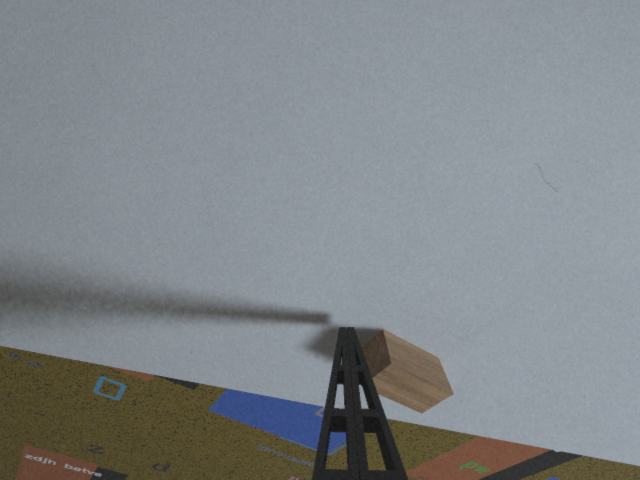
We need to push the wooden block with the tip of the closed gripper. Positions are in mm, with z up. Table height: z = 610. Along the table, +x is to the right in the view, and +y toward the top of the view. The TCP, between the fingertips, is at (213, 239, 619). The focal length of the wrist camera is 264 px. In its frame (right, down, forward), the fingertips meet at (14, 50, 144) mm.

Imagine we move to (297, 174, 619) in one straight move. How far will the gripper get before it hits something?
About 15 mm

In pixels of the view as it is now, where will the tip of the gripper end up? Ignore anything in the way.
(468, 403)
